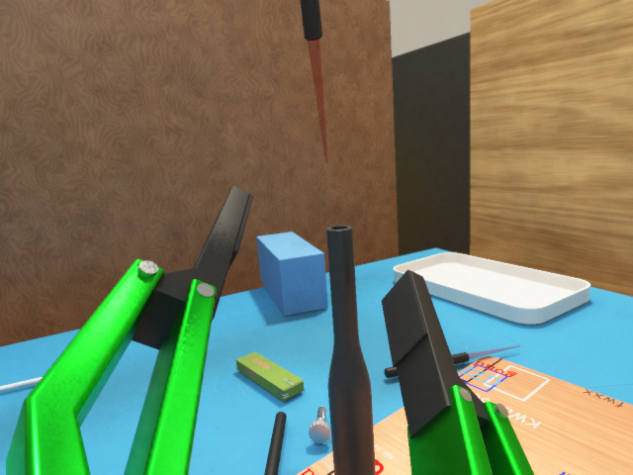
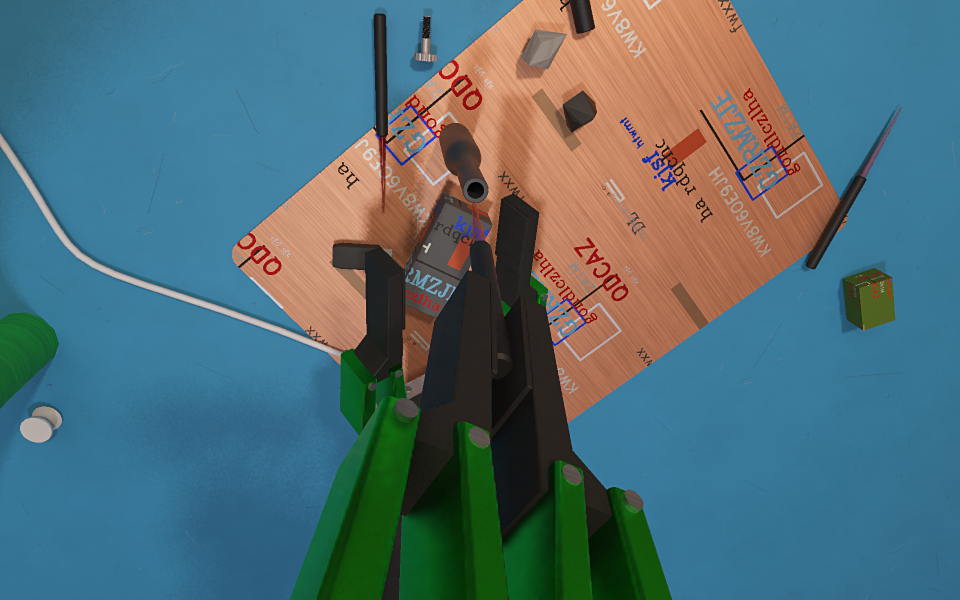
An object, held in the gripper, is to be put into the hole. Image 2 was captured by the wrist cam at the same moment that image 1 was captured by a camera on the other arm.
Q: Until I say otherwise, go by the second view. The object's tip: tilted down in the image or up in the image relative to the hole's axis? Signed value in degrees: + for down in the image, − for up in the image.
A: -5

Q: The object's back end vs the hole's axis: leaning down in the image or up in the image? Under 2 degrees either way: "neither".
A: down

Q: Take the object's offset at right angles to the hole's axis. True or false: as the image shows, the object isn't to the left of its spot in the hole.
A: False

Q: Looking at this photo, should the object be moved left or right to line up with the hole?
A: It should be moved right.

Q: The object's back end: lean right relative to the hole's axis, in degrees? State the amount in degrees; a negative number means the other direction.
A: -2

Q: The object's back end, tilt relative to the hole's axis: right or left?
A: left

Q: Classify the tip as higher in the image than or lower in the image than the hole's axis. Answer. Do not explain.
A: higher

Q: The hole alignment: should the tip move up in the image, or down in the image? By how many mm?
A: down, 2 mm
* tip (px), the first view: (326, 162)
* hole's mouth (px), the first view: (339, 227)
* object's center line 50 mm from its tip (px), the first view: (314, 44)
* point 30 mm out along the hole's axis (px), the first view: (335, 162)
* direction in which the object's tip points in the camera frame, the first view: [0.11, 0.95, 0.29]
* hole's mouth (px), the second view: (475, 190)
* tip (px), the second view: (473, 201)
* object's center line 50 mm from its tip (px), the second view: (480, 247)
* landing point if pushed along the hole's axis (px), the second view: (467, 185)
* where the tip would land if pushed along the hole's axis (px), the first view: (331, 227)
